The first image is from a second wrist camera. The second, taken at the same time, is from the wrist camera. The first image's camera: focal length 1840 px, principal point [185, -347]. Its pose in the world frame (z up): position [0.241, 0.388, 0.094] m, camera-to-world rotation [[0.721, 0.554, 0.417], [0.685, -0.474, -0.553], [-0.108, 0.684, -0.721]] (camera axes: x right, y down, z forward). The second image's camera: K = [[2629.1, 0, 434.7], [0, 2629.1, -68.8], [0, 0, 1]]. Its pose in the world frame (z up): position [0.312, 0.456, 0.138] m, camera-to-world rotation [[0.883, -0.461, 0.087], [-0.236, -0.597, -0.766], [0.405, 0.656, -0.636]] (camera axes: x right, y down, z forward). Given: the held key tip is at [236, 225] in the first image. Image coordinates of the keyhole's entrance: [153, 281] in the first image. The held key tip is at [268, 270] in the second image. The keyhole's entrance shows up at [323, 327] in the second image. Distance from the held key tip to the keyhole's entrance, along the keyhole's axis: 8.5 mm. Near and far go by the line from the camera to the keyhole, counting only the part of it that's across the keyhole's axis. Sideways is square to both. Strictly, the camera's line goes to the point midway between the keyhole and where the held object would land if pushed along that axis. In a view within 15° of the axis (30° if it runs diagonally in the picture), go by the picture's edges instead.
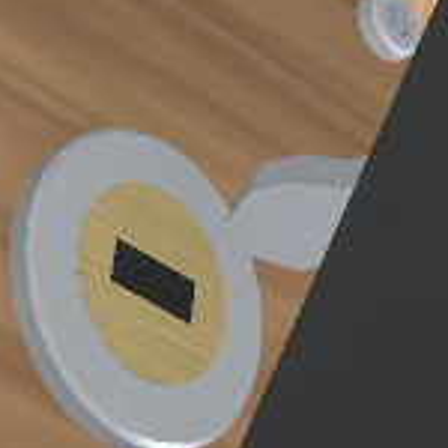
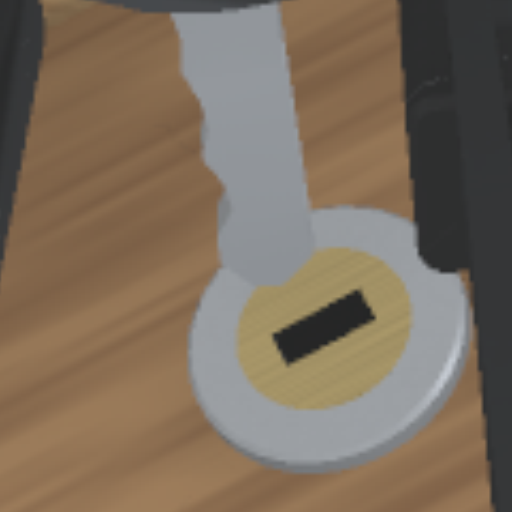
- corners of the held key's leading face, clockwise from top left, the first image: [233, 199], [249, 223], [238, 252], [222, 227]
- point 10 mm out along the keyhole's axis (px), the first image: [269, 232]
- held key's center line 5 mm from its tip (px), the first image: [308, 207]
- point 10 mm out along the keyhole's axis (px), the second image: [282, 252]
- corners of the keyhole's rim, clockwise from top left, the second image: [271, 334], [359, 287], [376, 319], [287, 367]
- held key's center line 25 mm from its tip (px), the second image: [224, 19]
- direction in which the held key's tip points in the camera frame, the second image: [0.06, 0.68, 0.73]
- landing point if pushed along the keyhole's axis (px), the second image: [304, 333]
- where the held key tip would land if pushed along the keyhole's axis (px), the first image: [138, 267]

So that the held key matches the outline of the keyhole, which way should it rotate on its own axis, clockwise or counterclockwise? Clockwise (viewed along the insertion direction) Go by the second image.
counterclockwise

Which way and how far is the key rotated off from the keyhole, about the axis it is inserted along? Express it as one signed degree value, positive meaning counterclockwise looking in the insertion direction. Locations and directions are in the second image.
-20°

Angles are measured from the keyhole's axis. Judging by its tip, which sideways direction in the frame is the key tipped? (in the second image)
Left

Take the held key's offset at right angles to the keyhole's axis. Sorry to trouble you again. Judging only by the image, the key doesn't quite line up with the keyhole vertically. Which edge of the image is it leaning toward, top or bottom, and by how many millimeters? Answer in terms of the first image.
Top, 1.1 mm

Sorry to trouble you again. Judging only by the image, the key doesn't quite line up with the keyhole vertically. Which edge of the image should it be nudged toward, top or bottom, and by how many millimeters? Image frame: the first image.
Bottom, 1.1 mm

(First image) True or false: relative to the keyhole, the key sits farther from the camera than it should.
False

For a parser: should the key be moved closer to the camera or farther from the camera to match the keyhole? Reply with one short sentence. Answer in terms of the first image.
It should be moved farther from the camera.
